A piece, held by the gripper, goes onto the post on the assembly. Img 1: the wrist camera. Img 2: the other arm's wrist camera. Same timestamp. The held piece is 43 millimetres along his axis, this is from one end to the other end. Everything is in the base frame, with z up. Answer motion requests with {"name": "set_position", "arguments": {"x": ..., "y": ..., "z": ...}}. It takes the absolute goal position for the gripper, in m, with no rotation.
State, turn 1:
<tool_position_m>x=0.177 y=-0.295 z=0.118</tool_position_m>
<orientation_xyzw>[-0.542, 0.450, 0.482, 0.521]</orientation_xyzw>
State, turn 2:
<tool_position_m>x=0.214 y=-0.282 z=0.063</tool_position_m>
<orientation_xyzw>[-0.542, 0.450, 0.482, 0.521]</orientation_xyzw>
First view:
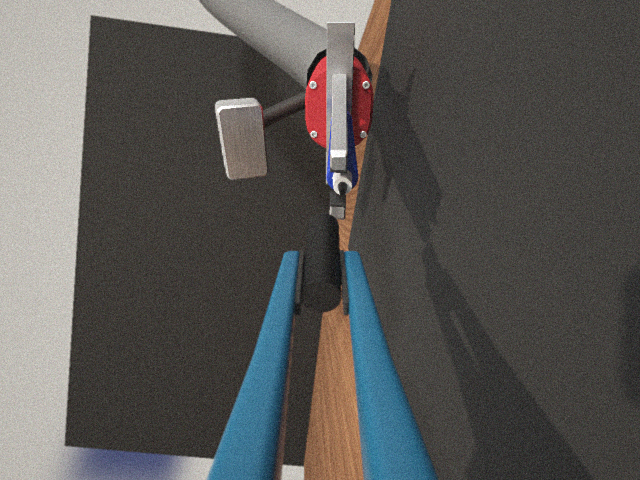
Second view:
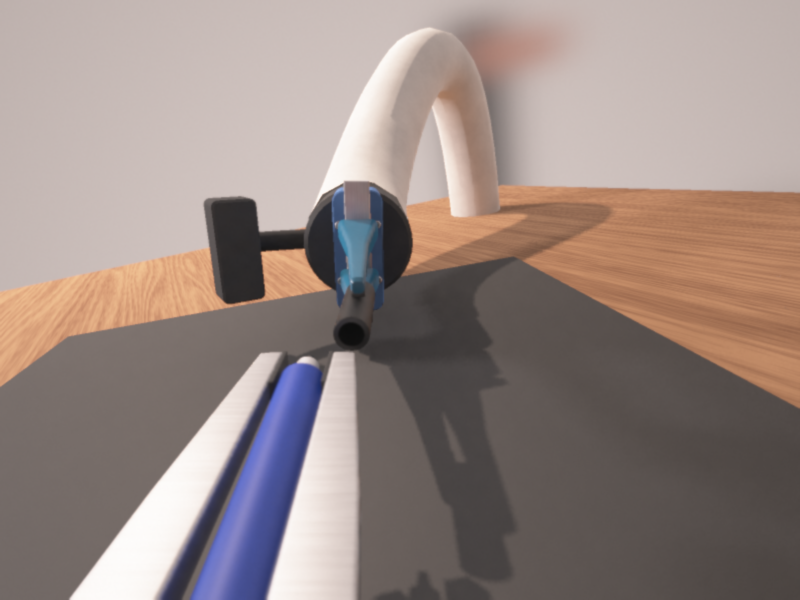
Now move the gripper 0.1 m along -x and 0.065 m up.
{"name": "set_position", "arguments": {"x": 0.114, "y": -0.282, "z": 0.128}}
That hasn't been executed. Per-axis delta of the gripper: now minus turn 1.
x=0.037 y=0.013 z=-0.055
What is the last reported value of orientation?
[-0.542, 0.450, 0.482, 0.521]
